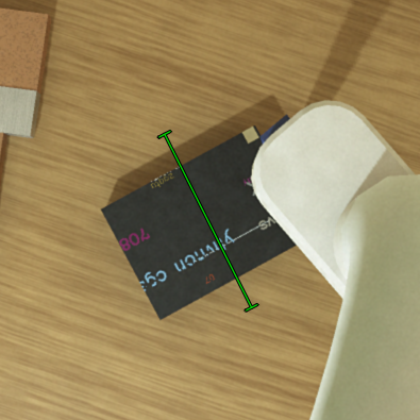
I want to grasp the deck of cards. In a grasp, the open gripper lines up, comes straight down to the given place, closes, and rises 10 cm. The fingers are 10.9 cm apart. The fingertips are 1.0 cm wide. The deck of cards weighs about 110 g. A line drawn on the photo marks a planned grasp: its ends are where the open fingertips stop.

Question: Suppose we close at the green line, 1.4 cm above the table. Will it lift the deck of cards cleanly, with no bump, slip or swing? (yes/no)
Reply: yes
